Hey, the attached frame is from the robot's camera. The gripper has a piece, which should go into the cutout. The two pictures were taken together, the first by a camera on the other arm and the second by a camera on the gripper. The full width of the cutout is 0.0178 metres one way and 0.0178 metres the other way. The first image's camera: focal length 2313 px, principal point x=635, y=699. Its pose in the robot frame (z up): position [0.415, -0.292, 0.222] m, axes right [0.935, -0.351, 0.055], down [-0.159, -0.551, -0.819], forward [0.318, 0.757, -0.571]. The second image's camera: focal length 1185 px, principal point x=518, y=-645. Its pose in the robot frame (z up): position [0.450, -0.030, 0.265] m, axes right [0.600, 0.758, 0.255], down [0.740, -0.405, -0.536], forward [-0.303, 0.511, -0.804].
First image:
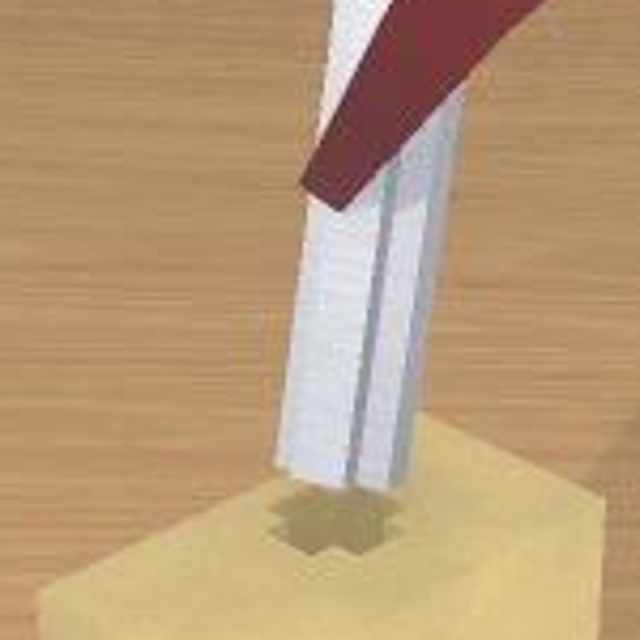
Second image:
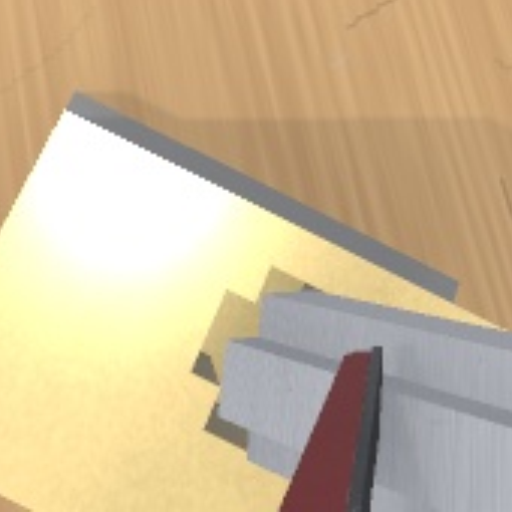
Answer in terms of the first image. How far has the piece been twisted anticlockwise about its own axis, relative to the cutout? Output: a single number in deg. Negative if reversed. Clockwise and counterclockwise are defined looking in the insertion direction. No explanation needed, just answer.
22
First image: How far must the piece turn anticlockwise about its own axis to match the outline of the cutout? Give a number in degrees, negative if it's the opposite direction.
-22
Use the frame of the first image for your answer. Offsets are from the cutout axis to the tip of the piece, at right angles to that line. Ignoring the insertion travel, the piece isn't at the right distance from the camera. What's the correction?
Bring it closer to the camera.
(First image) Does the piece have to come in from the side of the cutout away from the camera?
Yes
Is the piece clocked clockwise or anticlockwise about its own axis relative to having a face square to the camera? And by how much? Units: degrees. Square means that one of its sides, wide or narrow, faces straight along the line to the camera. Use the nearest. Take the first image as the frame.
21 deg clockwise
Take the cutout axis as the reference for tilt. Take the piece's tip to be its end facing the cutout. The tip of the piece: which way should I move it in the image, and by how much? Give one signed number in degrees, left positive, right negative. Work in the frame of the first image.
-9°
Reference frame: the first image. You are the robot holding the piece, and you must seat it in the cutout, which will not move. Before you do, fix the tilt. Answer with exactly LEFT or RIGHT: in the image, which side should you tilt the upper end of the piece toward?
LEFT
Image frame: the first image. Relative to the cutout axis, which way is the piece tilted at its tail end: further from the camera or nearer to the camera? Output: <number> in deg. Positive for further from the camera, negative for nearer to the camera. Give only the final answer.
18
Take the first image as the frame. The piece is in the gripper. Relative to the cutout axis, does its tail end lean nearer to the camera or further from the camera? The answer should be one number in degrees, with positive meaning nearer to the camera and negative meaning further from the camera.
-18
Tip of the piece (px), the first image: x=340, y=475
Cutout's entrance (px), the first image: x=335, y=519
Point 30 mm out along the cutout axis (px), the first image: x=331, y=317
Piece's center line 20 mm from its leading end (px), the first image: x=361, y=327
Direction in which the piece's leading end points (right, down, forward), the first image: [-0.17, 0.95, 0.26]
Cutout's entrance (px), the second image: x=269, y=360
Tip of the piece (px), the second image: x=281, y=371
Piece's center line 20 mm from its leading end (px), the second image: x=357, y=396
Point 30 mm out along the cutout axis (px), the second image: x=293, y=399
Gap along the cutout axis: 6.4 mm
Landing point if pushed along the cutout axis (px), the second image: x=276, y=364
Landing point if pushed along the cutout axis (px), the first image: x=341, y=517
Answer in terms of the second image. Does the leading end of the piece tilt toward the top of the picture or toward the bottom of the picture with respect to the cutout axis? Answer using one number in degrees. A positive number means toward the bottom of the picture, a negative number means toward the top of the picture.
-1
